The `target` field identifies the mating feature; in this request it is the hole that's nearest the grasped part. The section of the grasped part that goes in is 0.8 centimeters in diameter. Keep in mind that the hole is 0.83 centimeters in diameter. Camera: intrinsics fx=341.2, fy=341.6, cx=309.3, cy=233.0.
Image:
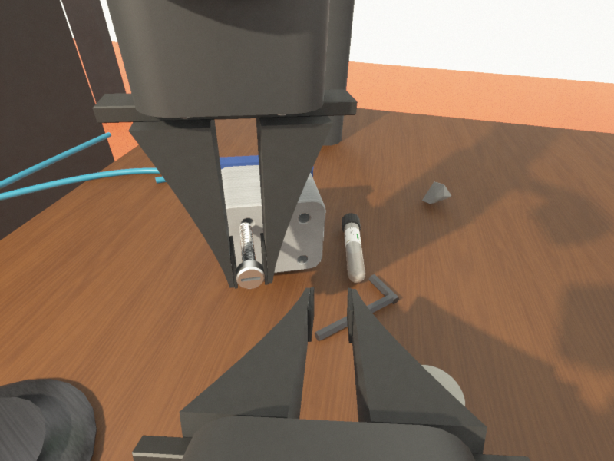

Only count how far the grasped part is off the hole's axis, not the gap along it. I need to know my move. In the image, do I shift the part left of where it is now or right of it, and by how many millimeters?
Right of it, 1.8 mm

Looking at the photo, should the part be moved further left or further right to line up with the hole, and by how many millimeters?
Further right, 1.8 mm

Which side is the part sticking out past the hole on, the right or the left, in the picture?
left

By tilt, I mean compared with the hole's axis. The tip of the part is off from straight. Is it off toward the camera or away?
away

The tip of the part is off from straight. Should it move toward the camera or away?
toward

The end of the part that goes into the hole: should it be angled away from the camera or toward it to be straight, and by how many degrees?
Toward the camera, 4.8°
